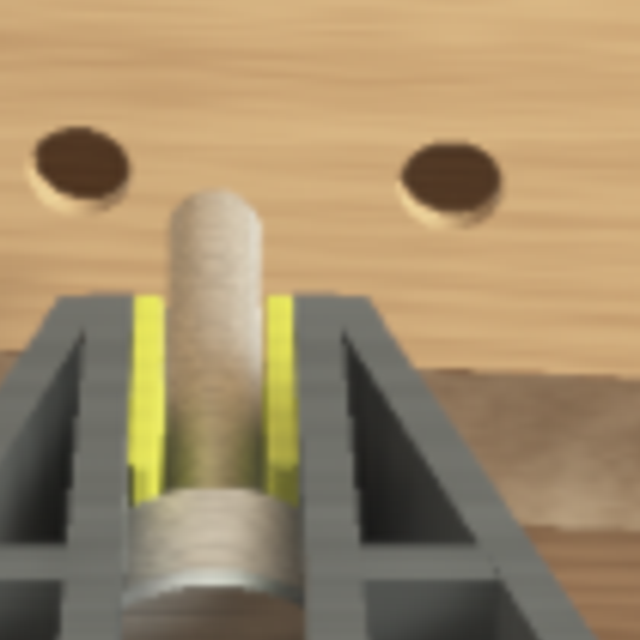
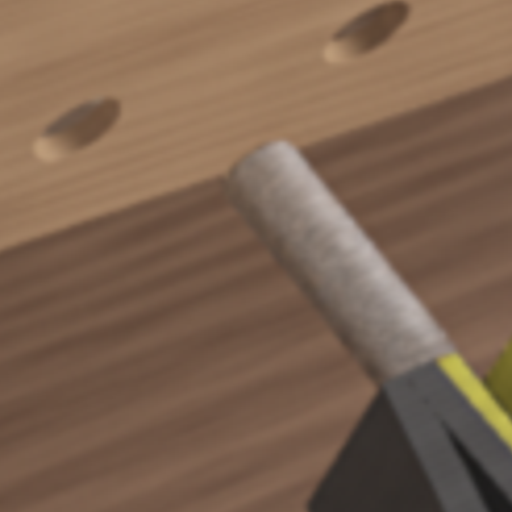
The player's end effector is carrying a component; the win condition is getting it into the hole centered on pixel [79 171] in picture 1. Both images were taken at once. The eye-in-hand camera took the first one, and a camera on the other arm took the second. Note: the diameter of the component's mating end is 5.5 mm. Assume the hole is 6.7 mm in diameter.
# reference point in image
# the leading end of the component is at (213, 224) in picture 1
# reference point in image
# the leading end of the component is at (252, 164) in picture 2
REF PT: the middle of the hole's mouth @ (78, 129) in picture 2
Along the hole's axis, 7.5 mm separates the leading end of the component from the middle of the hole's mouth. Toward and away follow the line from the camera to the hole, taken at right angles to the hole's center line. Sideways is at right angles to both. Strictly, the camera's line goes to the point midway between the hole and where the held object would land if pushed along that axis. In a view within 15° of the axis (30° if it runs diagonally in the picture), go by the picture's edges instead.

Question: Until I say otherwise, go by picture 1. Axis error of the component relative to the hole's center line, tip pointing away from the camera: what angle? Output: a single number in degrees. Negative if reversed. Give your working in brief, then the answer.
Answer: Tip at (213, 224)
30 mm back along its center line: (213, 531)
If it were straight, that would be at (170, 535)
The difference has a component of 10.2 px closer to the camera
At about 15.55 px/mm, that's 10.2 / 15.55 = 0.7 mm
Its rear end leans asin(0.7 / 30) = 1° that way, so its tip points farther from the camera
Answer: 1
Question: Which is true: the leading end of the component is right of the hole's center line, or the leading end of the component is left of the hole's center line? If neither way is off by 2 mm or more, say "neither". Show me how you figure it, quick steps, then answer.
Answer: Tip at (213, 224), hole at (79, 171)
Gap along the axis ≈ 7.5 mm
Pushed straight in, it lands at (221, 161)
Its miss has a component of 138.0 px right
Scale that way ≈ 15.77 px/mm
Offset = 138.0 / 15.77 = 8.8 mm
Answer: right
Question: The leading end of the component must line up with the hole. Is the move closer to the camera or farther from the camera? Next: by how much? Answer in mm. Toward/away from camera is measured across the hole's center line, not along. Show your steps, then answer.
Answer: Picture 1: tip at (213, 224), hole at (79, 171)
Picture 2: tip at (252, 164), hole at (78, 129)
Let g be the gap along the axis, d the offset away from picture 1's camera, and s the offset to the right in picture 1
s ≈ 8.7 mm
In picture 1 it looks 1.4 mm out along the axis: 0.53 g + 0.85 d - 0.04 s = 1.4
In picture 2 it looks 8.3 mm out along the axis: 0.91 g + 0.32 d + 0.26 s = 8.3
Solving: g = 7.6 mm, d = -2.7 mm
Answer: 2.7 mm farther
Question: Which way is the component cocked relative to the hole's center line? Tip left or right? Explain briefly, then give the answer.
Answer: Tip at (213, 224)
30 mm back along its center line: (213, 531)
If it were straight, that would be at (170, 535)
The difference has a component of 41.0 px right
At about 19.46 px/mm, that's 41.0 / 19.46 = 2.1 mm
Its rear end leans asin(2.1 / 30) = 4° that way, so its tip points left
Answer: left
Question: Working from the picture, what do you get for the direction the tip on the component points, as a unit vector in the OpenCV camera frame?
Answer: [0.00, -0.40, 0.91]
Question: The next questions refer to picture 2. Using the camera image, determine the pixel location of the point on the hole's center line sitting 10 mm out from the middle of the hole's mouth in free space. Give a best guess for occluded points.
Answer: (152, 242)
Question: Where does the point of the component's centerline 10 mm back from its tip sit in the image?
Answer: (342, 276)
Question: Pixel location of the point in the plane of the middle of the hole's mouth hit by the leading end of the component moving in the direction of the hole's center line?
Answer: (195, 81)
